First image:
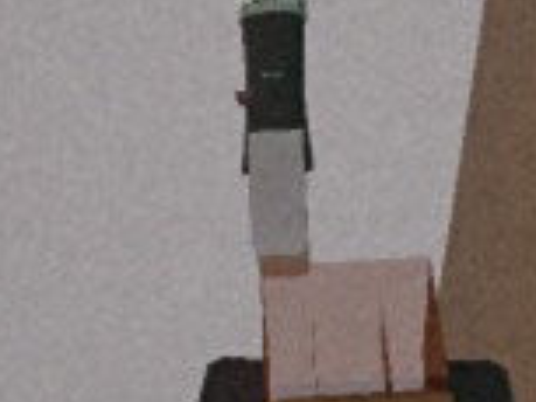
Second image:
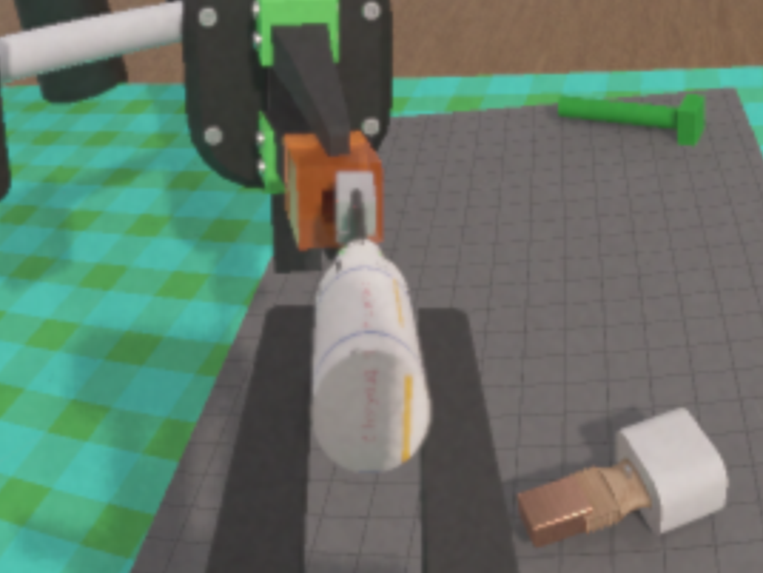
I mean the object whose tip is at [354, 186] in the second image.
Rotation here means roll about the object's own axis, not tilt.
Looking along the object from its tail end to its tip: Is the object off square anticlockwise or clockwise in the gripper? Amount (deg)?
Anticlockwise, 0.1°
